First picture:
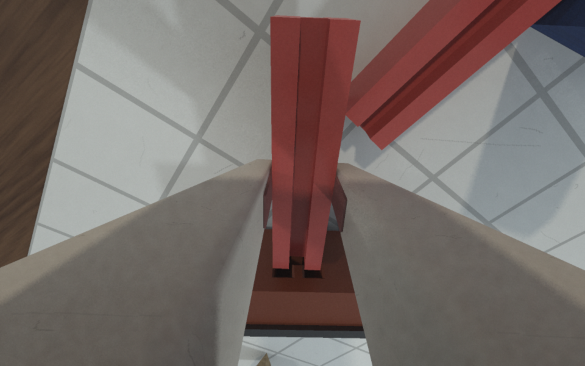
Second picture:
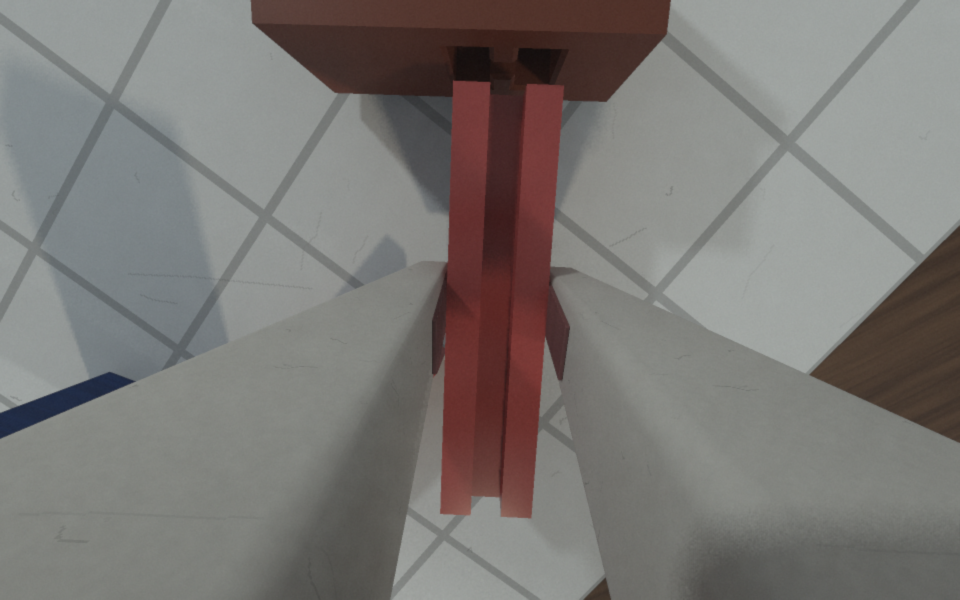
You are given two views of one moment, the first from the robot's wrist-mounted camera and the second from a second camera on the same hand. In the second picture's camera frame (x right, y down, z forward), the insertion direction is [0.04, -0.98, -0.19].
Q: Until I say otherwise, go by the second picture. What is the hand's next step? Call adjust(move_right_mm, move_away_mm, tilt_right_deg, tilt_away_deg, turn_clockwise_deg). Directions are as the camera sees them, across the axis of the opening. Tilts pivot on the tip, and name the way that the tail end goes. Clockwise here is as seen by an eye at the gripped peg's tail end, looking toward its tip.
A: adjust(-0.9, 1.4, 0, 0, -2)
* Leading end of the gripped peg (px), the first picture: [296, 250]
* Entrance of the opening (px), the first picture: [297, 256]
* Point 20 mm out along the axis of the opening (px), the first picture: [300, 227]
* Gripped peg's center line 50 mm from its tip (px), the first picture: [303, 159]
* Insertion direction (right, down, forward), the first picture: [-0.03, 0.82, 0.57]
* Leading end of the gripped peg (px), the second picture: [505, 100]
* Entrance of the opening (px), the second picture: [502, 71]
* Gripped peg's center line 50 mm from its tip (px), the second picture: [493, 324]
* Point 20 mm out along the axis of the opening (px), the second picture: [497, 167]
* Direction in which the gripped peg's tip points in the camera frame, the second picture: [0.04, -0.98, -0.18]
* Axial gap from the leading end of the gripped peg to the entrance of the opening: 6 mm
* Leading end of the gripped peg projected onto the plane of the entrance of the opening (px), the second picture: [507, 69]
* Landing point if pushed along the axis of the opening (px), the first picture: [296, 259]
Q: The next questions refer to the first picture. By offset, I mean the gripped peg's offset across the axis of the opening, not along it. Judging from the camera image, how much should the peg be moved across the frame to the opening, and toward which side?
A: 1 mm toward the right
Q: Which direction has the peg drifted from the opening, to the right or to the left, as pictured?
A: It has drifted to the left.
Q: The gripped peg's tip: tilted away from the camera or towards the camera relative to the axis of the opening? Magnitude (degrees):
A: 0°
